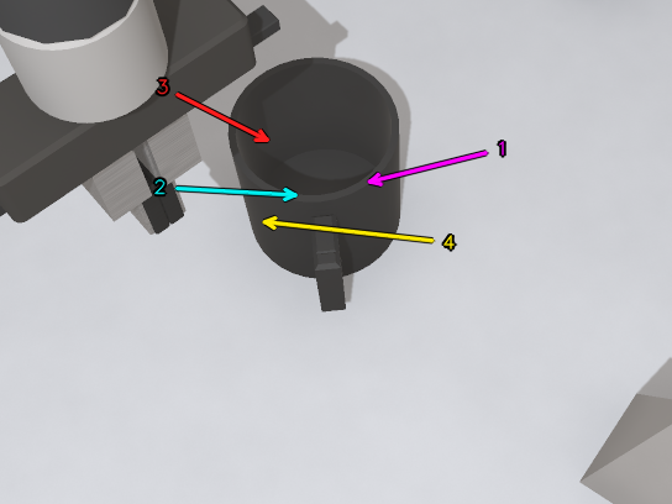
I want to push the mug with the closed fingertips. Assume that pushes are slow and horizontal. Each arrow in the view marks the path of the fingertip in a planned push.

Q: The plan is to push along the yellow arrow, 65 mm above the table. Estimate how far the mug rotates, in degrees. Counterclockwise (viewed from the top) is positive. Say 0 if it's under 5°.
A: -32
